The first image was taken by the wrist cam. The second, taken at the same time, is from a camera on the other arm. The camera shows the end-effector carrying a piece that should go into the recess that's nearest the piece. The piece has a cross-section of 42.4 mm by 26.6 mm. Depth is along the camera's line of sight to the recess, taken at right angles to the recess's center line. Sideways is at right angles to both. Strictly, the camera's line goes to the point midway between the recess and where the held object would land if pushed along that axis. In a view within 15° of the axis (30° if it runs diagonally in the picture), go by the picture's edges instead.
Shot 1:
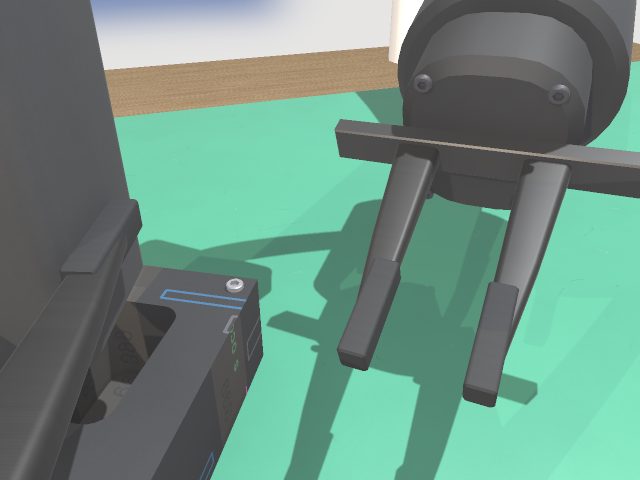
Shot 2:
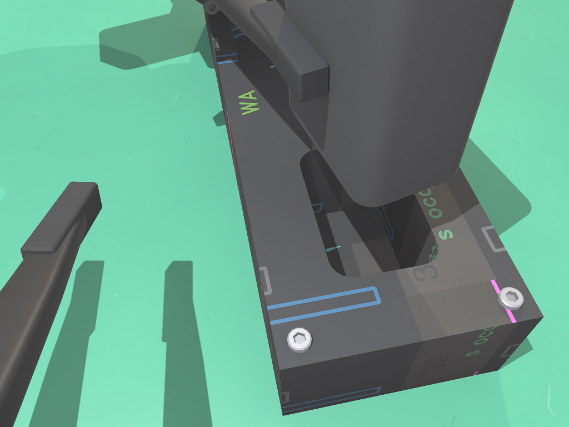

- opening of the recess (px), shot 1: (98, 353)
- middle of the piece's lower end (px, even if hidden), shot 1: (67, 309)
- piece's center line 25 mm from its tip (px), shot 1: (39, 218)
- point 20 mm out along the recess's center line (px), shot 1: (80, 292)
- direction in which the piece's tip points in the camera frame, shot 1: [-0.01, 0.84, 0.54]
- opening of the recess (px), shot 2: (364, 202)
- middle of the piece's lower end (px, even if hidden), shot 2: (367, 135)
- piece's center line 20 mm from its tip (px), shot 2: (376, 65)
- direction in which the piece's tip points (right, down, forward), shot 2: [0.04, 0.61, 0.79]
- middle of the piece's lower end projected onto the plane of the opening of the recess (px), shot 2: (359, 187)
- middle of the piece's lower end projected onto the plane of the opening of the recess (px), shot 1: (86, 367)

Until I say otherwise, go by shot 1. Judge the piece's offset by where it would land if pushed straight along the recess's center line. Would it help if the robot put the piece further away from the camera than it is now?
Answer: Yes

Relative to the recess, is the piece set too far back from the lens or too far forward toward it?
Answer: Too far forward toward the lens, 3.8 mm.

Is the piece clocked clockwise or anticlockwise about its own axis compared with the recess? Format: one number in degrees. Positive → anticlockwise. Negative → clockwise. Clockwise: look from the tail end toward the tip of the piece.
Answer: 12

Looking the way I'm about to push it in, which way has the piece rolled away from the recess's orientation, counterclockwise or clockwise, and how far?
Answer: Counterclockwise, 12°.

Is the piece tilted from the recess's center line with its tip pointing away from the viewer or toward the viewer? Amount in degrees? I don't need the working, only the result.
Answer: 1° away

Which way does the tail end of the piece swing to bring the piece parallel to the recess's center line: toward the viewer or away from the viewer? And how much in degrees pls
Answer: 1° away

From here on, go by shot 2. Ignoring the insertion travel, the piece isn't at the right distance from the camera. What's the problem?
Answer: It's too far from the camera.

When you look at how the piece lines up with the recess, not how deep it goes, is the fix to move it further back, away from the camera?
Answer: No

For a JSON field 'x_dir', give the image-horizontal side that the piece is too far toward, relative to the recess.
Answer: left
